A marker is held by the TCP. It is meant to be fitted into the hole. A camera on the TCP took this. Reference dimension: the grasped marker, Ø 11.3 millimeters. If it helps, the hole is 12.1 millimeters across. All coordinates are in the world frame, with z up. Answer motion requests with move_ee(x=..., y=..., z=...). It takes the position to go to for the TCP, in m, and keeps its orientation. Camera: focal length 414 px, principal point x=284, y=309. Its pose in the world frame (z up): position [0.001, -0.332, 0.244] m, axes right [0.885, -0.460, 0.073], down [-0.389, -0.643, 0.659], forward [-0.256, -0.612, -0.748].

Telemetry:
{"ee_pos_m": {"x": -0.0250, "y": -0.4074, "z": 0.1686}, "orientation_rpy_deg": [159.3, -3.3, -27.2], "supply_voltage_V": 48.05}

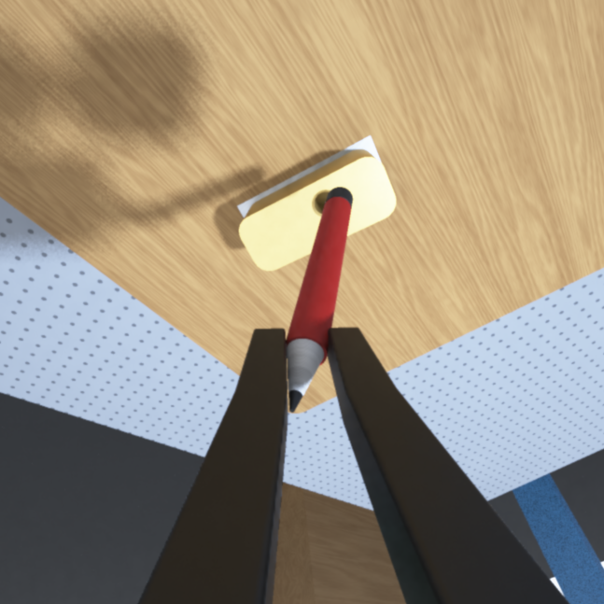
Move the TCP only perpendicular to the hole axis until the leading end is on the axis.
move_ee(x=-0.0344, y=-0.4153, z=0.1709)
